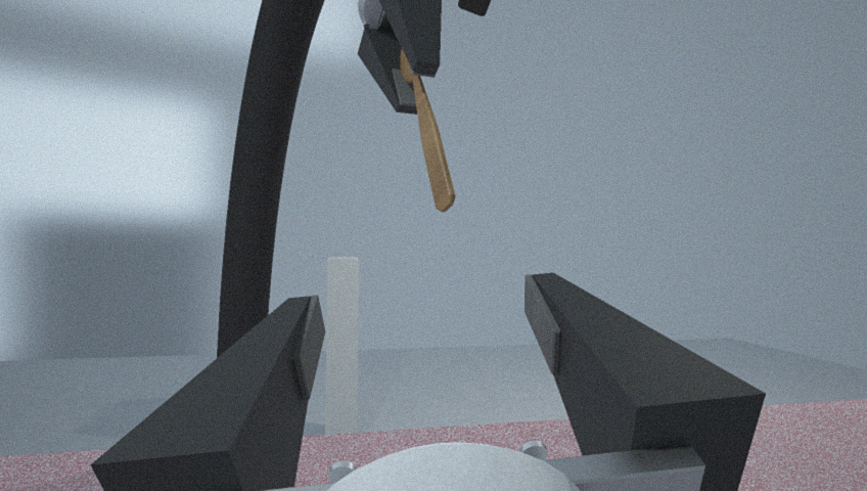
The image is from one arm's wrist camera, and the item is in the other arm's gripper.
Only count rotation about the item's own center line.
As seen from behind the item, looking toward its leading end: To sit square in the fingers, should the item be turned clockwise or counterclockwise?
clockwise
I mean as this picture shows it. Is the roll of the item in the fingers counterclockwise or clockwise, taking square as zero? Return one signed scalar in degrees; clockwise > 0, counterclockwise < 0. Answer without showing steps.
14.3
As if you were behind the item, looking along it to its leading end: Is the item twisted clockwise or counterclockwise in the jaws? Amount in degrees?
counterclockwise, 14.3 degrees
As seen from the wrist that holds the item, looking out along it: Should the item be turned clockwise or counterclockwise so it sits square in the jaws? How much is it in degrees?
clockwise, 14.3 degrees
